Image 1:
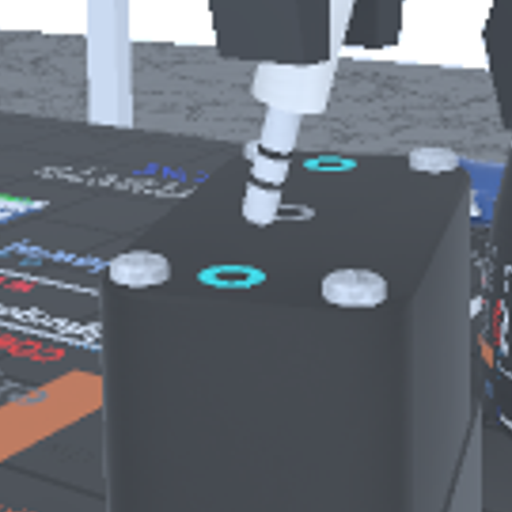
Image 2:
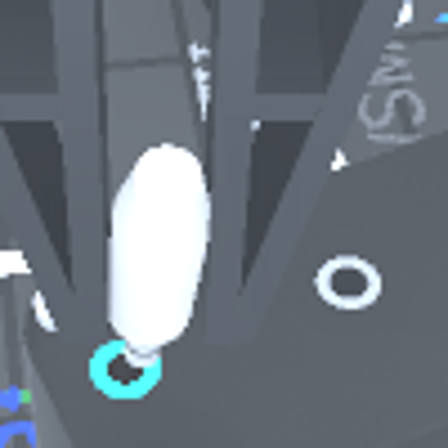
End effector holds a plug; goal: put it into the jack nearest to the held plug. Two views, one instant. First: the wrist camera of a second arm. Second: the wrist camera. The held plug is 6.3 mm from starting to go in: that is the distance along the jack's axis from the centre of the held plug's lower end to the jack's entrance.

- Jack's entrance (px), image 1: (231, 276)
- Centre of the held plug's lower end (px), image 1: (256, 219)
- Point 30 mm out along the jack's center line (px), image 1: (226, 0)
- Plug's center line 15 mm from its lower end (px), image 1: (290, 90)
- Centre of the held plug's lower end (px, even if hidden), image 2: (141, 352)
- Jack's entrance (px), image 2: (125, 368)
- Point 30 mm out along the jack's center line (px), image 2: (120, 180)
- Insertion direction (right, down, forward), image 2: [0.00, 0.61, 0.79]
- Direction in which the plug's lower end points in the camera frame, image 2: [-0.05, 0.37, 0.93]
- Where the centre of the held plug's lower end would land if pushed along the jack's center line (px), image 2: (142, 387)
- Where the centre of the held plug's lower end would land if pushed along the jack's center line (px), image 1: (257, 276)
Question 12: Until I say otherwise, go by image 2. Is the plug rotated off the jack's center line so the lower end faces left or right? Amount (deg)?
Left, 2.7°
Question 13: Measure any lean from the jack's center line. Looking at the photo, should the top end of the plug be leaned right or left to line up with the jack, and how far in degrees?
Left, 2.7°
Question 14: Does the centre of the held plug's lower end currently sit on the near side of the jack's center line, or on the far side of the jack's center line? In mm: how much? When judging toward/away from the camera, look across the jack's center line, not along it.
Near side, 2 mm
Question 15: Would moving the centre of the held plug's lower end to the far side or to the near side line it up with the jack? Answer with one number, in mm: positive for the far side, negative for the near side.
2
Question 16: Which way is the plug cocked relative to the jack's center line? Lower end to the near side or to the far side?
Far side
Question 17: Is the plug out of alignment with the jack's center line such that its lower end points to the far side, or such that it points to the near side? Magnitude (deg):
Far side, 16.0°
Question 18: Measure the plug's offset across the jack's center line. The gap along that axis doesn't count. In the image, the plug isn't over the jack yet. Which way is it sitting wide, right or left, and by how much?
Right, 2 mm
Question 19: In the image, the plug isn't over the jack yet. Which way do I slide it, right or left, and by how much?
Left, 2 mm
